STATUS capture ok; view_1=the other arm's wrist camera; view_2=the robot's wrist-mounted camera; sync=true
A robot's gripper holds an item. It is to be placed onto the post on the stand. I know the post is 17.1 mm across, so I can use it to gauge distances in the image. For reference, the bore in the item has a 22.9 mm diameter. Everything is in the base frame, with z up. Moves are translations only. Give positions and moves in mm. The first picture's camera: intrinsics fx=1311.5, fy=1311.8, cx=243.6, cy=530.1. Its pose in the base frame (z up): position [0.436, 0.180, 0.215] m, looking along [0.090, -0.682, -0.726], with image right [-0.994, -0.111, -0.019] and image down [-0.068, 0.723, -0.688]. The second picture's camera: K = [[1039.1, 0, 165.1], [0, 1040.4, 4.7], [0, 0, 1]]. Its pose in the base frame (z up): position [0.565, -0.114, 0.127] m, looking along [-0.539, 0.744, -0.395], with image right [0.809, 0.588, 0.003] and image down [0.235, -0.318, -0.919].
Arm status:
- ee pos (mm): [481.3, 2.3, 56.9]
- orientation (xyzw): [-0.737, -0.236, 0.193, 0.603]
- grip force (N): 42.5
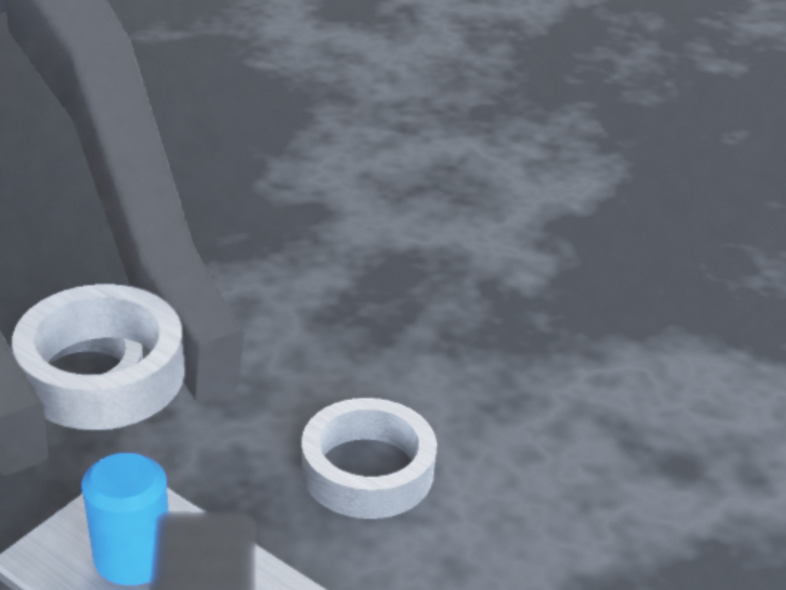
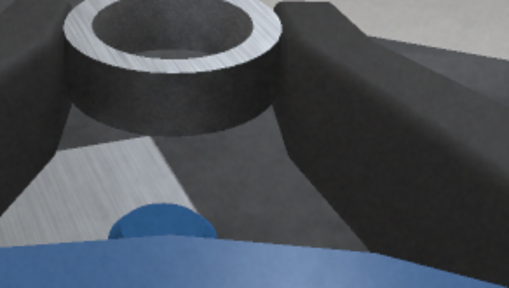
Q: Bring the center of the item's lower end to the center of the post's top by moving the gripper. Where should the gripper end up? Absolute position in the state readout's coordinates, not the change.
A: [479.6, 2.4, 31.2]
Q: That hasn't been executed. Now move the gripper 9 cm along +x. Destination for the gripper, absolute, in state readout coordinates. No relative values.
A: [571.3, 2.3, 56.9]
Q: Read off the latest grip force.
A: 42.5 N
